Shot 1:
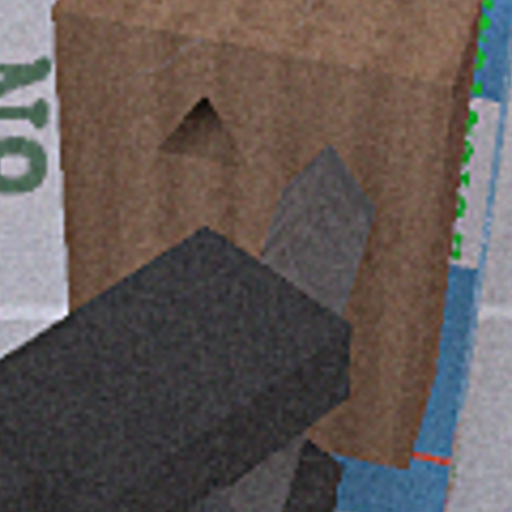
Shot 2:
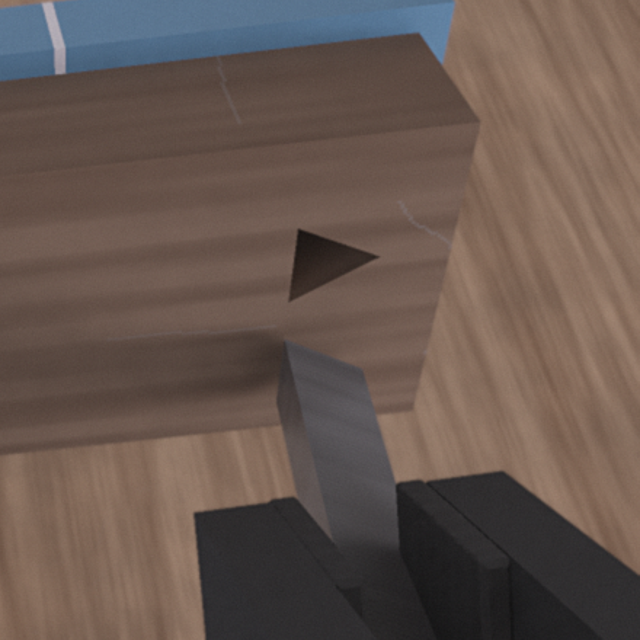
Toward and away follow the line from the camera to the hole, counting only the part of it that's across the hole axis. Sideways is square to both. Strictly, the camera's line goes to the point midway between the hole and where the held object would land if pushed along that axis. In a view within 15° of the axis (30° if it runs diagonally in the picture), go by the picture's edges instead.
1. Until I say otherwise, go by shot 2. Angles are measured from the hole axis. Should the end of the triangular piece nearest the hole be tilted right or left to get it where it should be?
left
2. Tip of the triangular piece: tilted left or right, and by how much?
Right by 5.9°
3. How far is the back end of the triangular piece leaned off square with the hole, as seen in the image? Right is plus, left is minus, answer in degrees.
-5.9°
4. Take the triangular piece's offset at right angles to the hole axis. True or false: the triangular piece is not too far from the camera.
False
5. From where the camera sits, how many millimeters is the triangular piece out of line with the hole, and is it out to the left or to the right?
5 mm, to the left
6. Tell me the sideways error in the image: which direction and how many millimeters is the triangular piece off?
Left, 5 mm
